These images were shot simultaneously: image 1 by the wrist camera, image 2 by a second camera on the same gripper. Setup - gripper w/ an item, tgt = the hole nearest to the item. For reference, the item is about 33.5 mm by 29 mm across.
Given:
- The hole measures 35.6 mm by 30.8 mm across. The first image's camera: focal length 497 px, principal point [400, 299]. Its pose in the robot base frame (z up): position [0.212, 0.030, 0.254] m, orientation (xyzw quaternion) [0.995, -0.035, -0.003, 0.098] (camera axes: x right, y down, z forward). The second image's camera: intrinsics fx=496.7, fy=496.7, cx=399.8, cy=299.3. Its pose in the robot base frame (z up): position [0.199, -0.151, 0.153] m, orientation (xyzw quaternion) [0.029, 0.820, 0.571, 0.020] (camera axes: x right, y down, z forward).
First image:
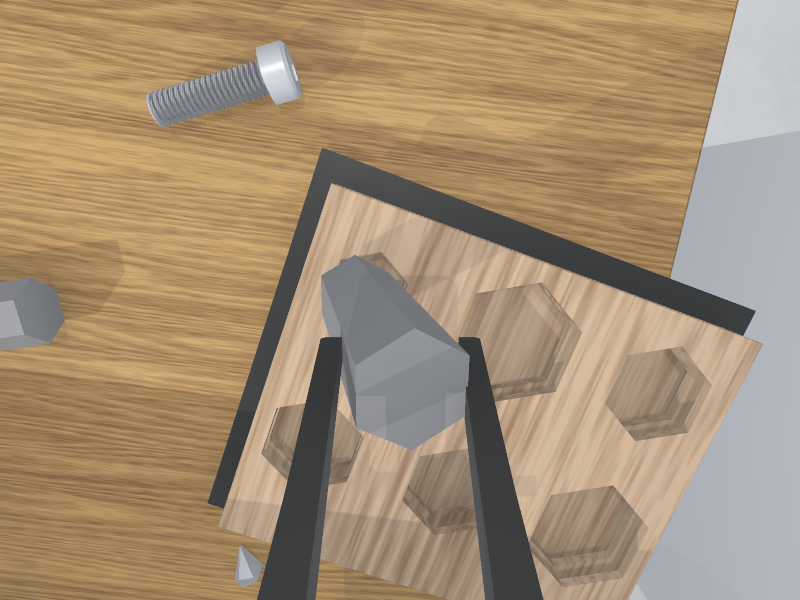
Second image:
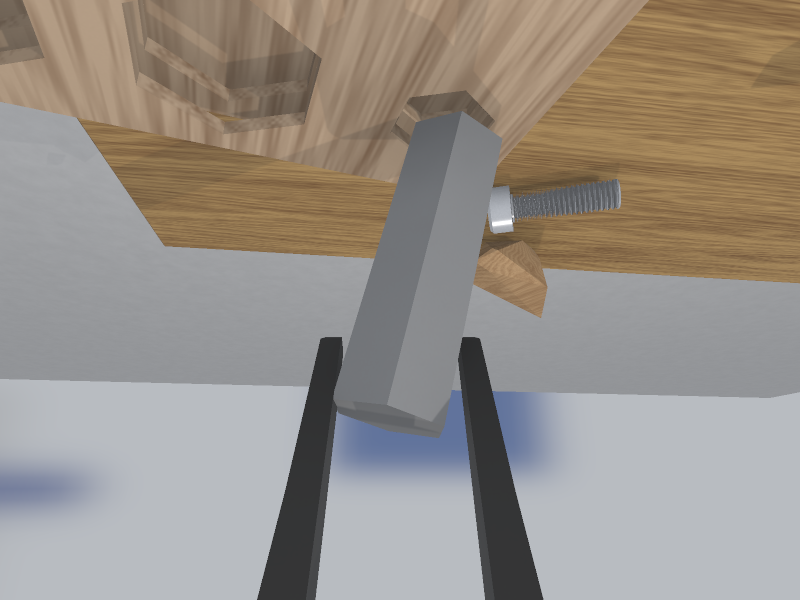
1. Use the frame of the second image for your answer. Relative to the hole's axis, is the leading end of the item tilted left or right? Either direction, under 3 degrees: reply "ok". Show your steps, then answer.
Leading end at [456, 148]
50 mm back along its center line: [424, 272]
If it were straight, that would be at [462, 282]
The difference has a component of 36.8 px left
At about 3.28 px/mm, that's 36.8 / 3.28 = 11.2 mm
Its tail end leans asin(11.2 / 50) = 13° that way, so its leading end points right
Final answer: Right
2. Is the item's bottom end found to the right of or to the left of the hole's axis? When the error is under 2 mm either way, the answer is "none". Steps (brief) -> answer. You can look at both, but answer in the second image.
Leading end at [456, 148], hole at [441, 127]
Gap along the axis ≈ 8.4 mm
Pushed straight in, it lands at [455, 128]
Its miss has a component of 13.4 px right
Scale that way ≈ 2.88 px/mm
Offset = 13.4 / 2.88 = 4.7 mm
Final answer: Right
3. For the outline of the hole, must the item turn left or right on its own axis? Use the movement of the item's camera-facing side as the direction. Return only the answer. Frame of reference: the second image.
Right
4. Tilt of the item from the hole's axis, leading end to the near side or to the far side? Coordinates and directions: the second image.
Far side
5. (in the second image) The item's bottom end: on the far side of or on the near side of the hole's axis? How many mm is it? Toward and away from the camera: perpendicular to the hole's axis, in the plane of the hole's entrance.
Far side, 1.0 mm
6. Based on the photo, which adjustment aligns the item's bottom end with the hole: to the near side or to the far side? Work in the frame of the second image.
Near side
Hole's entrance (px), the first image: [367, 290]
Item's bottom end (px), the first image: [355, 293]
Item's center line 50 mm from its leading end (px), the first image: [378, 331]
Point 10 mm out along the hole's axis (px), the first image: [366, 294]
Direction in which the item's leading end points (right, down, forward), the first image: [-0.24, -0.27, 0.93]
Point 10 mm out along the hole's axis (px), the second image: [442, 151]
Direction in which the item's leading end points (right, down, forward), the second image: [0.24, -0.88, 0.41]
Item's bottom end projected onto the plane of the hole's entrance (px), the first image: [357, 289]
